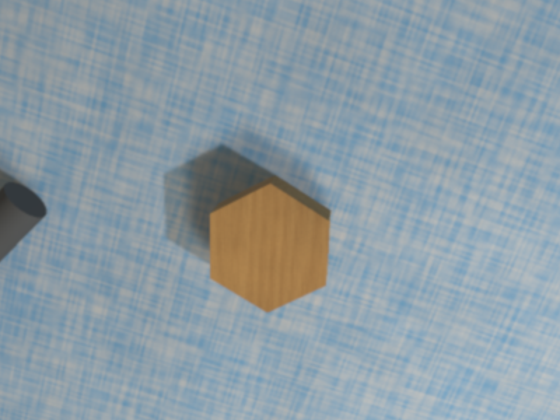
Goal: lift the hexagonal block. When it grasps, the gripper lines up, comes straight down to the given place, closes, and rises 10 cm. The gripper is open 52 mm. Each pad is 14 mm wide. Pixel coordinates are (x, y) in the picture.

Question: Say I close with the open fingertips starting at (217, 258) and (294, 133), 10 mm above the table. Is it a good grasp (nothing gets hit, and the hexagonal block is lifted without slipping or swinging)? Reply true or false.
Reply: false
